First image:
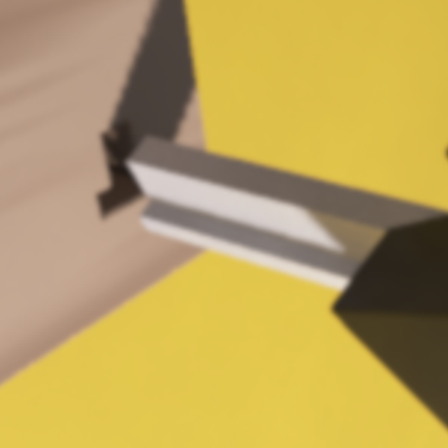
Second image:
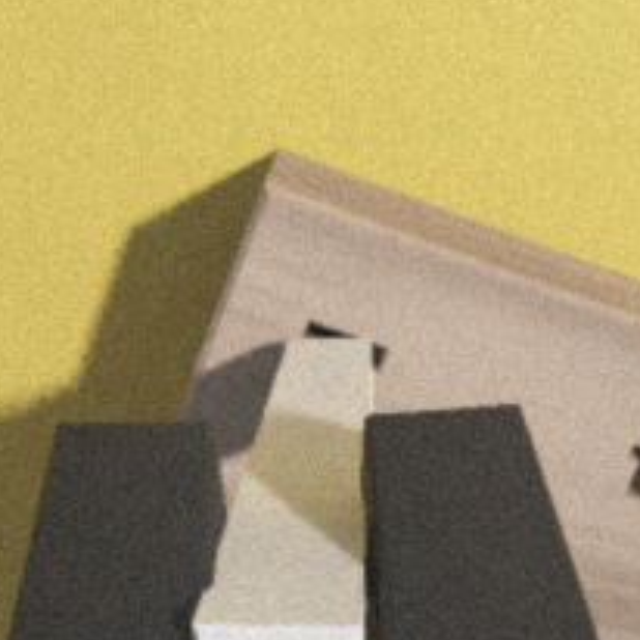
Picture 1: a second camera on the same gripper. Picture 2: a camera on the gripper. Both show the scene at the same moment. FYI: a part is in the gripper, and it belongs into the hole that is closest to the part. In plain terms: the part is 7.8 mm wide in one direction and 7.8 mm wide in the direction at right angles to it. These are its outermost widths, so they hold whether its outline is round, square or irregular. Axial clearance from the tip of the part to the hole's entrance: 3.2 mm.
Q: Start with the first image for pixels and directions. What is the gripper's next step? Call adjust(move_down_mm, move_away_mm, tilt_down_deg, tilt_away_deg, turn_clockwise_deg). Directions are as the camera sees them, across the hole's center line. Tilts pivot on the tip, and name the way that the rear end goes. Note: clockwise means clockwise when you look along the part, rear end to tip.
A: adjust(-0.3, -0.7, 1, -3, 23)
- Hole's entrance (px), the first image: (124, 165)
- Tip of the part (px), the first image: (150, 175)
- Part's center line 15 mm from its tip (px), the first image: (270, 208)
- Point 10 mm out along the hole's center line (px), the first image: (196, 185)
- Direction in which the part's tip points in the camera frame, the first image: [-0.84, -0.30, 0.44]
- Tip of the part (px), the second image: (331, 376)
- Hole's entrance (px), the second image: (332, 373)
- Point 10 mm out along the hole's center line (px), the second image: (332, 407)
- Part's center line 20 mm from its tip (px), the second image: (320, 447)
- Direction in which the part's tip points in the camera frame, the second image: [0.07, 0.01, 1.00]
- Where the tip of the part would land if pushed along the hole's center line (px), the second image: (331, 366)
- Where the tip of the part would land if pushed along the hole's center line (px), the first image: (128, 169)
